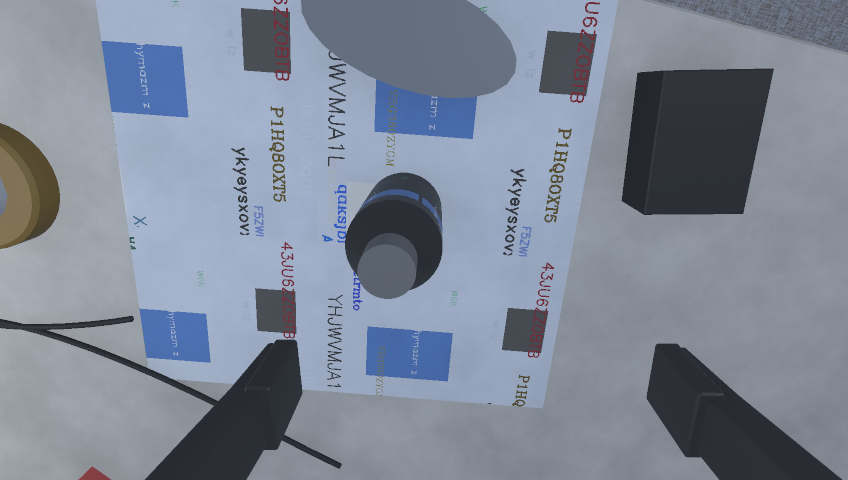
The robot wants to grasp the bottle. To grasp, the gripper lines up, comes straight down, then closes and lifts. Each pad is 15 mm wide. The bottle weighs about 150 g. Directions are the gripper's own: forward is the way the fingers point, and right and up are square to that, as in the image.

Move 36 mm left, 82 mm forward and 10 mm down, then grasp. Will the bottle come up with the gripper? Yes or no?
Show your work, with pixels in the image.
Open fingertips: (277, 282) and (489, 284)
Their height above the table: 125 mm
Way in: clear.
Between the pads: nothing. They close 8 mm short of it.
Answer: No

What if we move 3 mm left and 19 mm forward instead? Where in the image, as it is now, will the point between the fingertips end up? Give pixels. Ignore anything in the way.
(458, 334)

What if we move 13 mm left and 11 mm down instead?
(427, 401)

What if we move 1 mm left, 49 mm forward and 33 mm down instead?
(458, 368)

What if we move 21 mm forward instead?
(468, 331)
